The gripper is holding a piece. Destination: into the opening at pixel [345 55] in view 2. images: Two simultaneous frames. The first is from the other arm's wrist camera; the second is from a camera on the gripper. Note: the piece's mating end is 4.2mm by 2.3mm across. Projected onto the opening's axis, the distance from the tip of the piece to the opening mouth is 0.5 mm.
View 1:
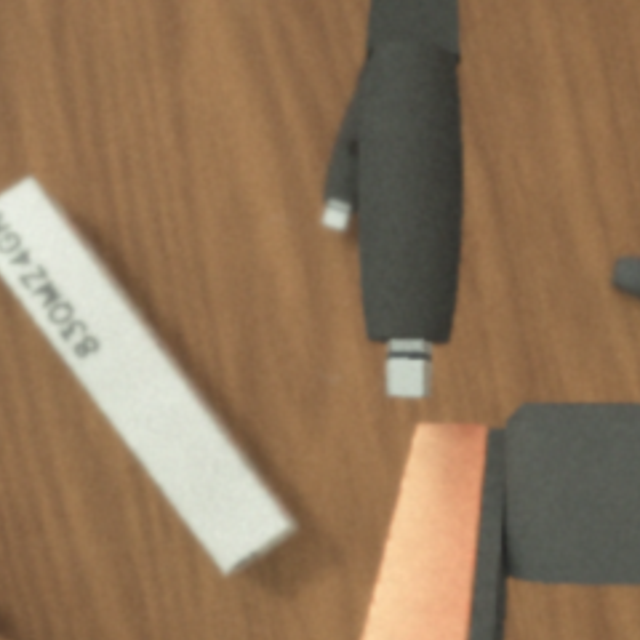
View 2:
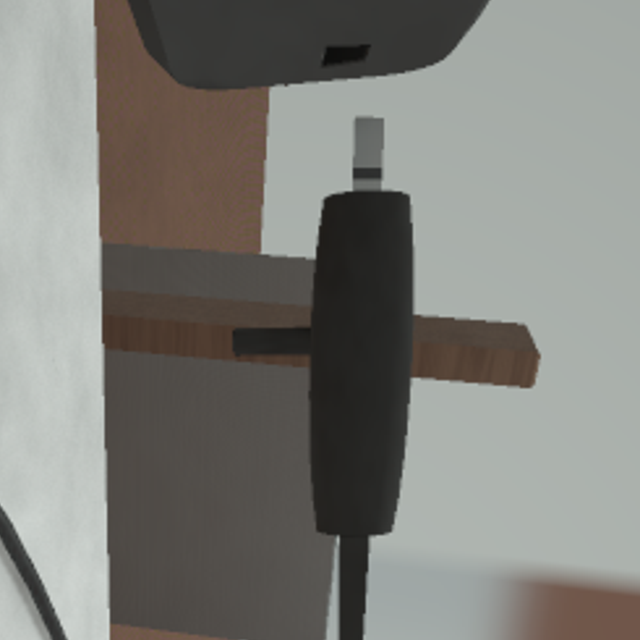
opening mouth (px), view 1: (582, 403)
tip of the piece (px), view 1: (407, 396)
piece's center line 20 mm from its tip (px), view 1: (411, 179)
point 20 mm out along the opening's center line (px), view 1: (585, 190)
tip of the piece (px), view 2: (369, 122)
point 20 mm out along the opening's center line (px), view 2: (352, 401)
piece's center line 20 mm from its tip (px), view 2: (359, 398)
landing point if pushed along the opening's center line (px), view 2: (369, 114)
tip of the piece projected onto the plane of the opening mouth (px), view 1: (407, 402)
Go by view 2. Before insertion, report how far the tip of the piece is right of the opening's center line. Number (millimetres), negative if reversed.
2
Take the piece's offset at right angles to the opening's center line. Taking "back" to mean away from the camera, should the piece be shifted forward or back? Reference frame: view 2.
forward
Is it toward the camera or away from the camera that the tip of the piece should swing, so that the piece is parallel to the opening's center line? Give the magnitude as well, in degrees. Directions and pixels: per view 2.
toward, 1°
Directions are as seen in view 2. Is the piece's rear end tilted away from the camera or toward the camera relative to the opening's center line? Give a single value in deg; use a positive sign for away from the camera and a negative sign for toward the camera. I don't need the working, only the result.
-1
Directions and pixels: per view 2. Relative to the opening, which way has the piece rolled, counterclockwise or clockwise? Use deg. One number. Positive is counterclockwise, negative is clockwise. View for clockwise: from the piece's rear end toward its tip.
5
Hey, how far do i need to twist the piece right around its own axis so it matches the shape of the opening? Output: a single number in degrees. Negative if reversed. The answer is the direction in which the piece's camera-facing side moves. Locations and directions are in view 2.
5
